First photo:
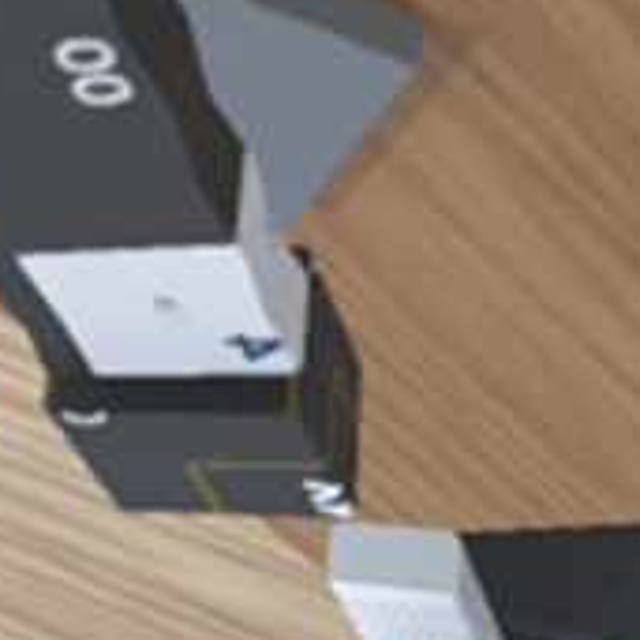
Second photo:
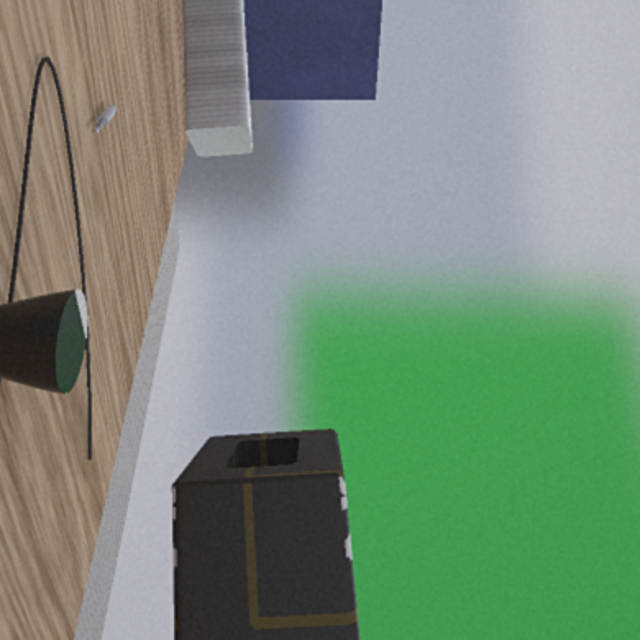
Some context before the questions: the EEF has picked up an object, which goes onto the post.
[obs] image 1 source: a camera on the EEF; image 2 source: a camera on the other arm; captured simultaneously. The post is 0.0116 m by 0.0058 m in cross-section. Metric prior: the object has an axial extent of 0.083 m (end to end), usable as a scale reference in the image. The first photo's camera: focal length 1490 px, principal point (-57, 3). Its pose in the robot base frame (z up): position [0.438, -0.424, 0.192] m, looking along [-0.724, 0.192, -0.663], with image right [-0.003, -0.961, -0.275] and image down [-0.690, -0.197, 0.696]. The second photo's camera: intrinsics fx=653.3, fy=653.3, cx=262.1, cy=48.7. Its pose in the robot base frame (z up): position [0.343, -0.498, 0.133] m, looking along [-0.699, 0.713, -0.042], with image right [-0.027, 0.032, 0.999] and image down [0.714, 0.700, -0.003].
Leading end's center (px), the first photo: (239, 435)
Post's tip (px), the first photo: (392, 557)
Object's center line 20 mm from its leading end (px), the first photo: (162, 305)
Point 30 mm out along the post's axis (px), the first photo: (311, 398)
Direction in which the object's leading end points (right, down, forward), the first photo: [0.40, 0.65, 0.64]
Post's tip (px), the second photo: (221, 142)
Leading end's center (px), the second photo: (265, 451)
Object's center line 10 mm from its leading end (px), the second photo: (273, 586)
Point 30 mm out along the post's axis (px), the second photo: (238, 508)
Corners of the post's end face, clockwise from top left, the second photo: (184, 129), (249, 125), (253, 153), (198, 157)
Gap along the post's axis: 27.3 mm
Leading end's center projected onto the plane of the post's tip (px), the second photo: (247, 154)
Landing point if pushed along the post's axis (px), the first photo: (320, 574)
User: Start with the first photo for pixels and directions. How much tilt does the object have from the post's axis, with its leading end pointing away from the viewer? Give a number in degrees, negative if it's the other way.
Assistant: 0
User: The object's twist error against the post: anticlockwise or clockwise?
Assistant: The twist error is anticlockwise.
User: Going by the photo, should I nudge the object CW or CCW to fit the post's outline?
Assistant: Nudge it 3° CW.
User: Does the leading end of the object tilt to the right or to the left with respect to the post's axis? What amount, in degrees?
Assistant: 0°
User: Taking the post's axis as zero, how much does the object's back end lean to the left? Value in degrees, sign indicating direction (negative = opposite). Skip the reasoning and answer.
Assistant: 0
